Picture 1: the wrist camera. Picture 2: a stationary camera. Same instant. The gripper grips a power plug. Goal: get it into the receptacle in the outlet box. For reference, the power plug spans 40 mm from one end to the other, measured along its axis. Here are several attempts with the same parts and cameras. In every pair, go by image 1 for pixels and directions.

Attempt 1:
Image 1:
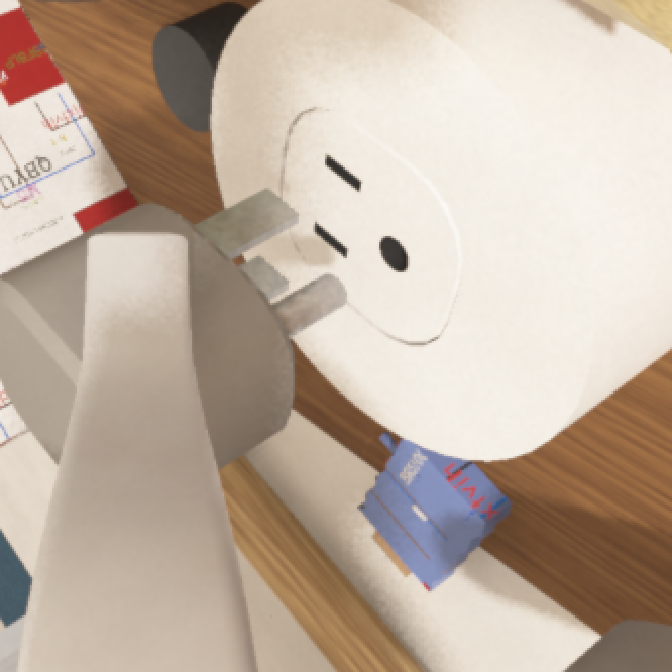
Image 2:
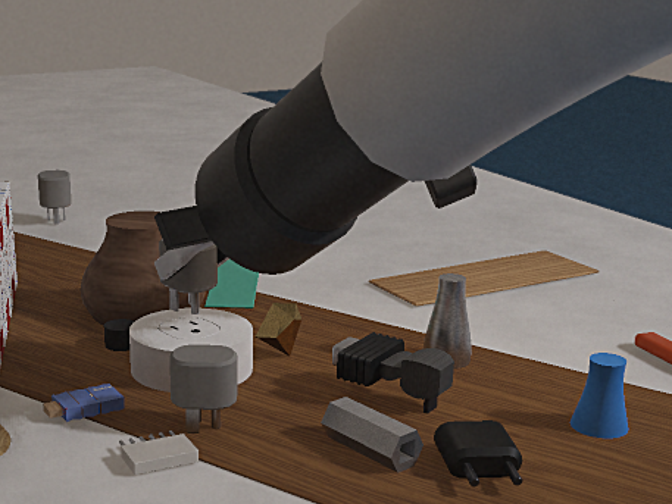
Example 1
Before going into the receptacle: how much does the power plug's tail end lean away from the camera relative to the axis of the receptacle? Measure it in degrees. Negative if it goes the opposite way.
0

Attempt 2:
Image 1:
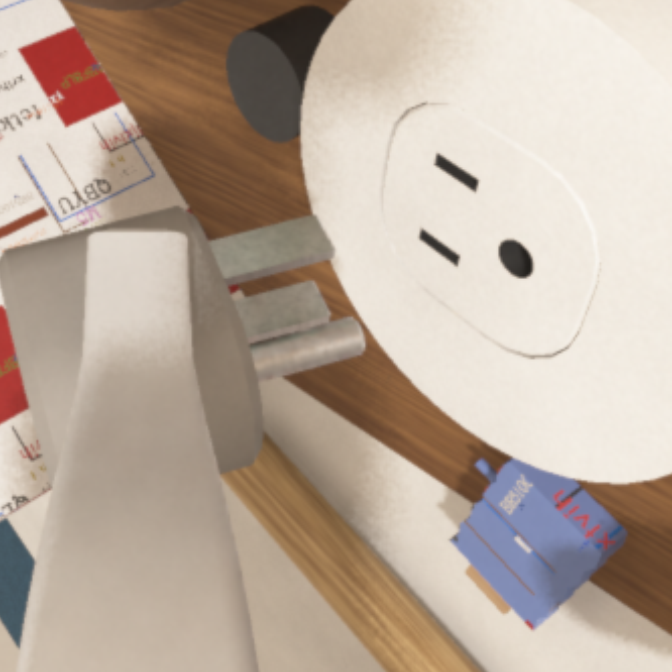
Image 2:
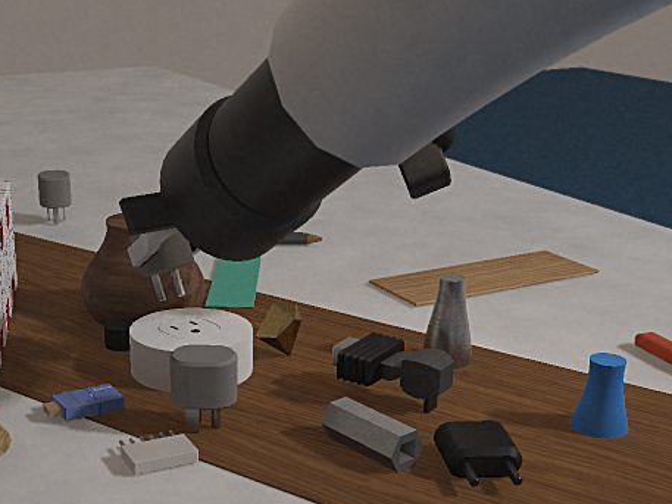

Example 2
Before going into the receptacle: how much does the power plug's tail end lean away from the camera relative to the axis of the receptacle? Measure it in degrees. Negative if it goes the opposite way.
16

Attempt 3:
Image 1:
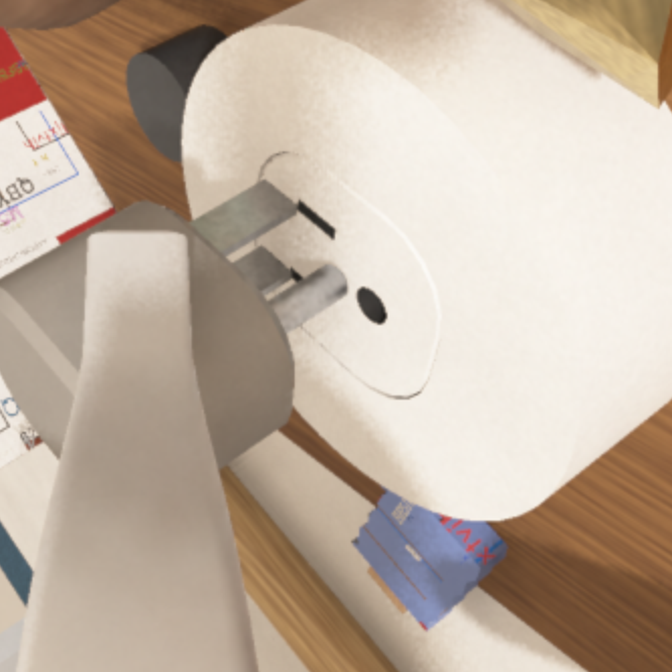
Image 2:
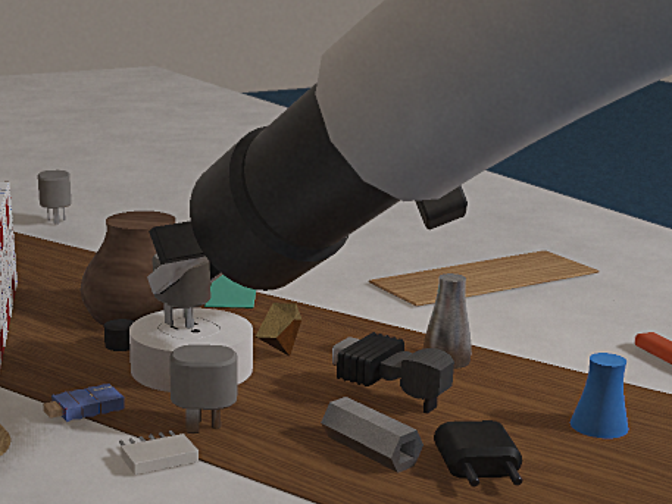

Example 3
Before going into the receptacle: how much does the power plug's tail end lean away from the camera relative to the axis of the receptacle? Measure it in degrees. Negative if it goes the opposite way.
1

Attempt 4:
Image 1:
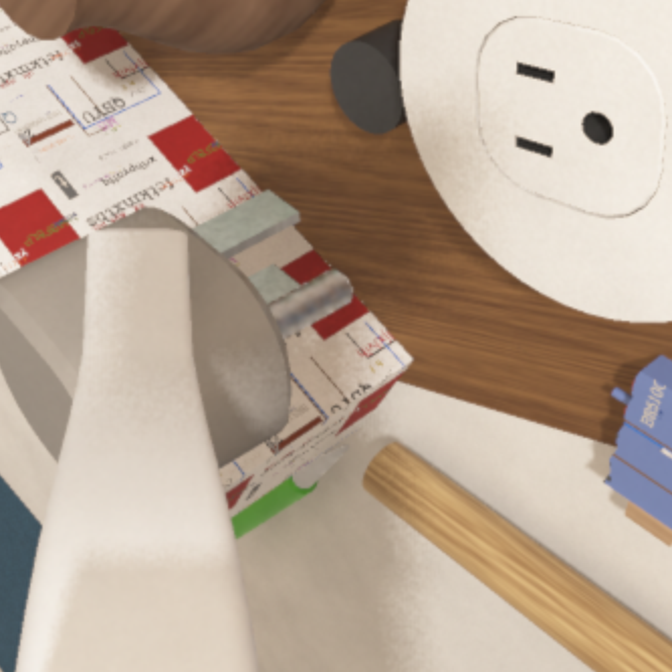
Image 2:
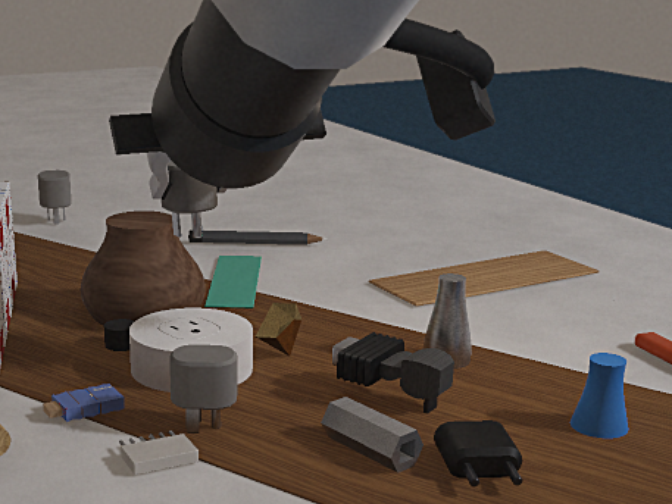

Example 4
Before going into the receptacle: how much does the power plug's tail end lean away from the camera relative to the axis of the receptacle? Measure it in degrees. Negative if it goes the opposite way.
5

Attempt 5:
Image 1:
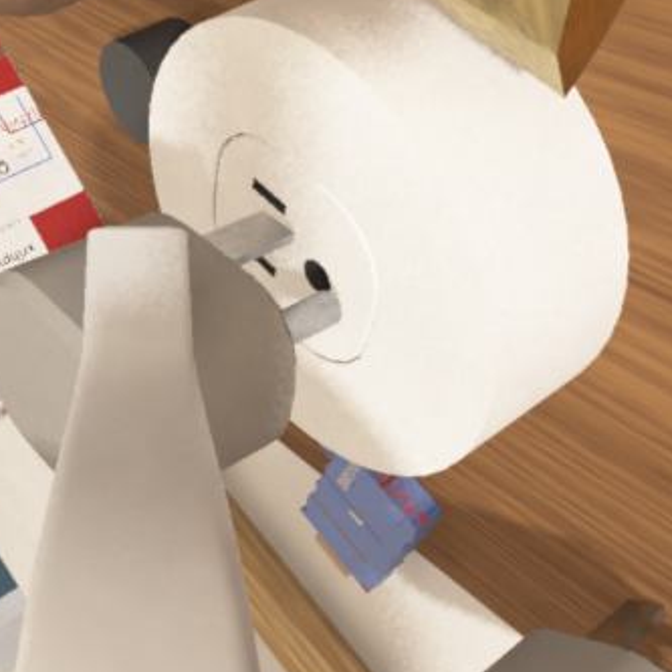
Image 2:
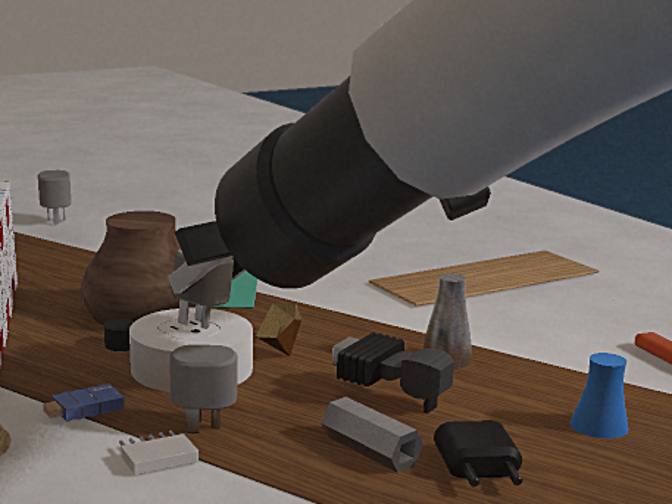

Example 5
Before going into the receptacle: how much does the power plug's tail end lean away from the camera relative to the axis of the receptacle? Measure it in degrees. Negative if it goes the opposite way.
-7

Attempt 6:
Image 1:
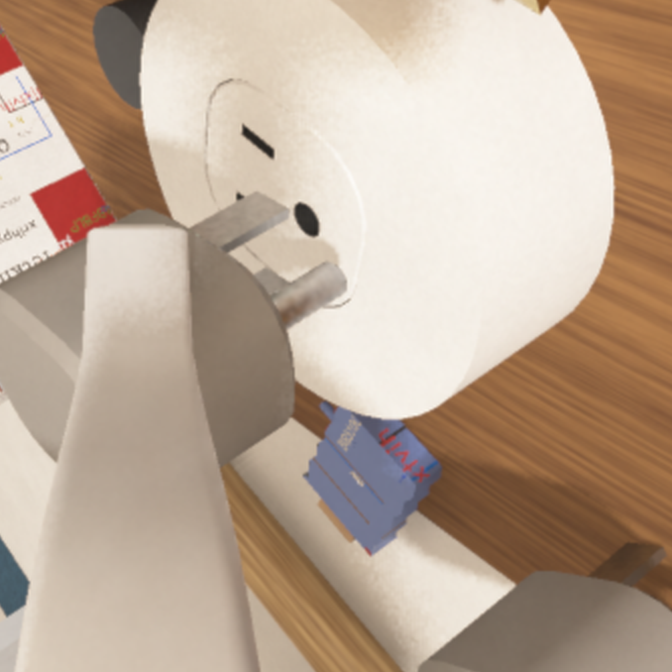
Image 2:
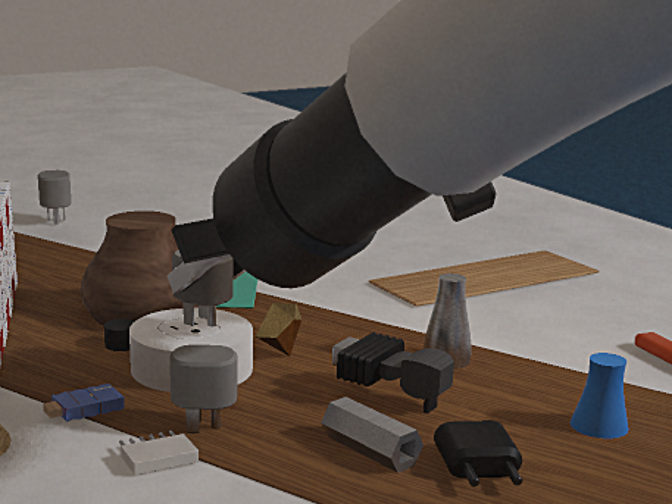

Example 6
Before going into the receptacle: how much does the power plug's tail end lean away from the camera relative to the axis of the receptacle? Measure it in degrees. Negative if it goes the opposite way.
0
